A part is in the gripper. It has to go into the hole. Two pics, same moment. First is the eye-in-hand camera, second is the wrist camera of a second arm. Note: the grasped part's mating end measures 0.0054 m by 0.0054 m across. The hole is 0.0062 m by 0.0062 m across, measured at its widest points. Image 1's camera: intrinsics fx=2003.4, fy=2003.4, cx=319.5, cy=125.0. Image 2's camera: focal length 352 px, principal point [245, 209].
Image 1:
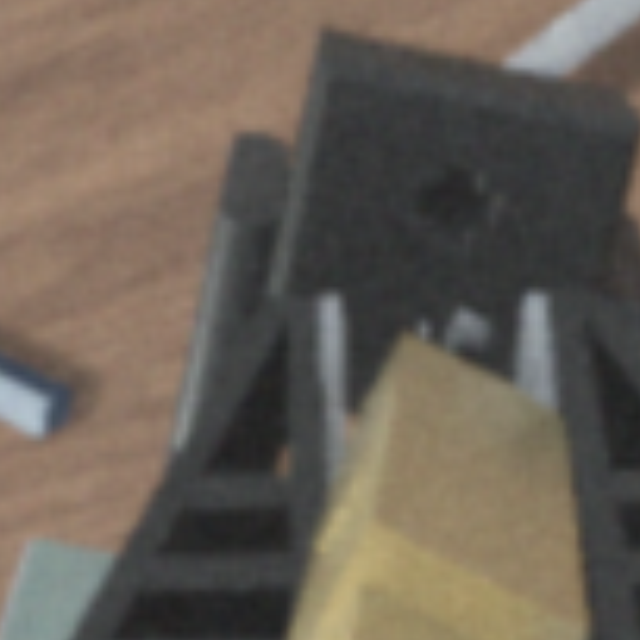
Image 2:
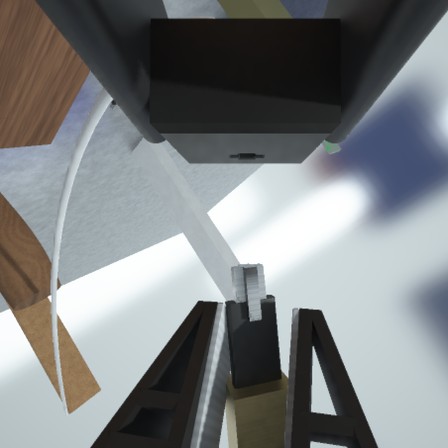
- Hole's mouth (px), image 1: [453, 208]
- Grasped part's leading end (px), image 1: [454, 348]
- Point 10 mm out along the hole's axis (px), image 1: [461, 239]
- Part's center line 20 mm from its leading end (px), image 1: [447, 438]
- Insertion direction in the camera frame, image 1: [0.01, -0.20, 0.98]
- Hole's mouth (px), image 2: [246, 156]
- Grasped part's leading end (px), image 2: [247, 265]
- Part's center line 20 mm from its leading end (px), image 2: [256, 378]
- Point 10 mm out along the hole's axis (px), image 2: [246, 208]
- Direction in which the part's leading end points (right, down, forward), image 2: [-0.09, -1.00, 0.01]
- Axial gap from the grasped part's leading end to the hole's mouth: 0.0203 m
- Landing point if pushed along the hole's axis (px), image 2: [247, 151]
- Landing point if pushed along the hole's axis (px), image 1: [438, 270]

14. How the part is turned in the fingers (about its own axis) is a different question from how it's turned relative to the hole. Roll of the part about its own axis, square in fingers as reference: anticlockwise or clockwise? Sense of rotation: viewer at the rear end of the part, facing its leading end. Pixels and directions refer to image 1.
Clockwise

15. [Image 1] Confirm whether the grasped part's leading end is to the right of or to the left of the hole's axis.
Left

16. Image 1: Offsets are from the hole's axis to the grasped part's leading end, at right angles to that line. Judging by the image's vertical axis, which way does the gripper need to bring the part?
Up

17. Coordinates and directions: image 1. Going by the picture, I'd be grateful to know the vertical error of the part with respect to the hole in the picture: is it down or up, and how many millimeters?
Down, 5.1 mm

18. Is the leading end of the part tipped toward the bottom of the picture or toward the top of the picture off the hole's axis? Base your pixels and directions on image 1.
Down

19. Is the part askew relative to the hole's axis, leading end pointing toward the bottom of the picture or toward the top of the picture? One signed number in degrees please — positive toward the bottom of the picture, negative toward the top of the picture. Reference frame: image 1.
2

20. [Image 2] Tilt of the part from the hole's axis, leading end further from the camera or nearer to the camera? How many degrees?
1° nearer
